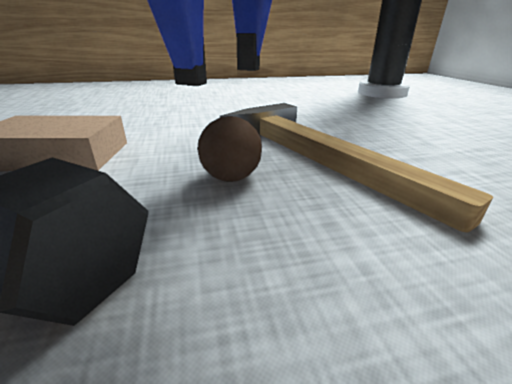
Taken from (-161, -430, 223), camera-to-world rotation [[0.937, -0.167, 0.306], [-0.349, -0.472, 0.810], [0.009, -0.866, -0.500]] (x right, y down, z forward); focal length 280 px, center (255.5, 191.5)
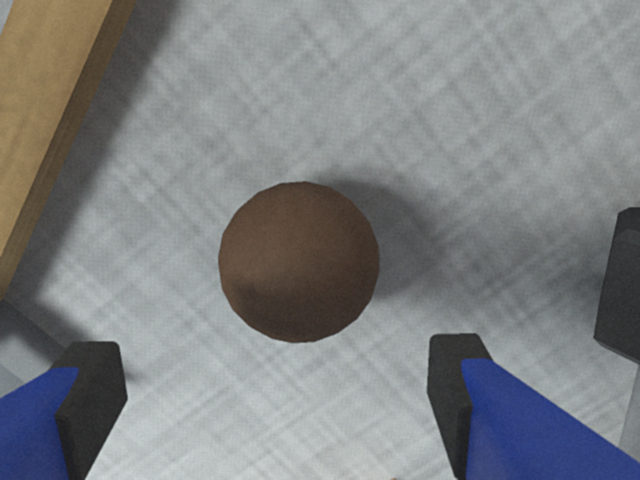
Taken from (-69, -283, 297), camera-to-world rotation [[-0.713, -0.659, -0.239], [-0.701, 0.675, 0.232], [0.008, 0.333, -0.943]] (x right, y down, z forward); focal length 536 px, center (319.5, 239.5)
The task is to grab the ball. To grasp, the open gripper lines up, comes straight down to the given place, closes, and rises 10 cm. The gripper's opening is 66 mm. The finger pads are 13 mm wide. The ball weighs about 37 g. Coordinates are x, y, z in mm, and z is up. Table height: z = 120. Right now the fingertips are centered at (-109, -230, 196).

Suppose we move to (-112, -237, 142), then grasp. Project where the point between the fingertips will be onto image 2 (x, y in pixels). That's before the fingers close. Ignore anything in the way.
(310, 264)

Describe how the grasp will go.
It's held firmly, and lifts cleanly.

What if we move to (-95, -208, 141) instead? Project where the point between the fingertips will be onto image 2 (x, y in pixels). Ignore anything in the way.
(211, 288)
